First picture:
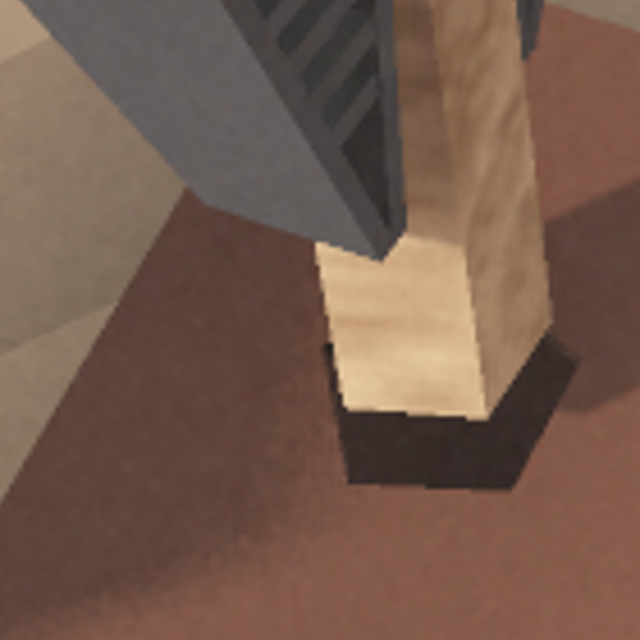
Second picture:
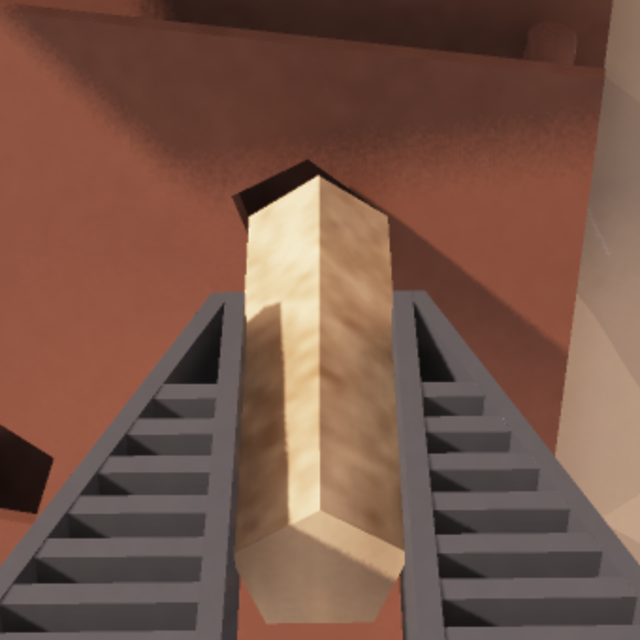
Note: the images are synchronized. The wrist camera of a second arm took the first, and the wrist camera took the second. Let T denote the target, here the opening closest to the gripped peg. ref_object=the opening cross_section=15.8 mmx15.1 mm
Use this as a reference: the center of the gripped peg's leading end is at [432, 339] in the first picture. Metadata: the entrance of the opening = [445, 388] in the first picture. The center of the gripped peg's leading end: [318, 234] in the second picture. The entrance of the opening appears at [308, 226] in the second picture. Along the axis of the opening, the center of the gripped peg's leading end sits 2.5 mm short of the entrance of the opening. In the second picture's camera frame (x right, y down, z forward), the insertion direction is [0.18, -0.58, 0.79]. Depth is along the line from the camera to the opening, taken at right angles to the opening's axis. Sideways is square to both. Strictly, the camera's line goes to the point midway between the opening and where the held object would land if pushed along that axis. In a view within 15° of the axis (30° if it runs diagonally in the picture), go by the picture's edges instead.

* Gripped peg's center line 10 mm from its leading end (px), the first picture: [415, 224]
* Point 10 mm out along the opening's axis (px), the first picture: [414, 304]
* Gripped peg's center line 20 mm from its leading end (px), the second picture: [319, 373]
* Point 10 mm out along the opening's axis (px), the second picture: [286, 289]
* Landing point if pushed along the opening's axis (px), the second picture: [324, 219]
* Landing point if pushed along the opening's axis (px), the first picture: [440, 361]

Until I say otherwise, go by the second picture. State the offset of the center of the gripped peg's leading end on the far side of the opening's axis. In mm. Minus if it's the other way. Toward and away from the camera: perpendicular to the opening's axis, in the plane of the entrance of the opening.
-1.5

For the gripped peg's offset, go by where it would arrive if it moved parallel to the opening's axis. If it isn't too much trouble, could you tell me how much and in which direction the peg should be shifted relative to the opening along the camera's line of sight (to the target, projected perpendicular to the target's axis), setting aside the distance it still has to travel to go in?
1.5 mm away from the camera

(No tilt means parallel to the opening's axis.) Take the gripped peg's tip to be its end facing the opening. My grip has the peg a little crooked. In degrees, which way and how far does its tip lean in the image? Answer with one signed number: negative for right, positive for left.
11°

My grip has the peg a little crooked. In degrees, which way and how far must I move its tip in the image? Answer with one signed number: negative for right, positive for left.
-11°

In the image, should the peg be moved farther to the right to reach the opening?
No

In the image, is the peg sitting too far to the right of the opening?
Yes

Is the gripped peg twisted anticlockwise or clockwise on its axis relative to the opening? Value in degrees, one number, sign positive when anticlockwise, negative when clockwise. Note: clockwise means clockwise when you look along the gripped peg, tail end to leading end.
0

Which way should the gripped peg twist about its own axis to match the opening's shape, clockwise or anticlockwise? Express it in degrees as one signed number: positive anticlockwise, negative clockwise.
0

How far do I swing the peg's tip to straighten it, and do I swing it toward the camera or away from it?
4°, toward the camera

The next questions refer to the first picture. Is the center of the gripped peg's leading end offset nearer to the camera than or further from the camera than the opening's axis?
Further

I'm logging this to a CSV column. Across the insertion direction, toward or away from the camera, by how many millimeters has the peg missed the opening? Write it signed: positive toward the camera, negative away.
-2.0

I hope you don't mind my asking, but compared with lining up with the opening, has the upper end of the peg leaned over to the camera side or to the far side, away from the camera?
Far side

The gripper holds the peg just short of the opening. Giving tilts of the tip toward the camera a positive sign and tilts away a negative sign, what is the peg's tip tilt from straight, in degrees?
+10°
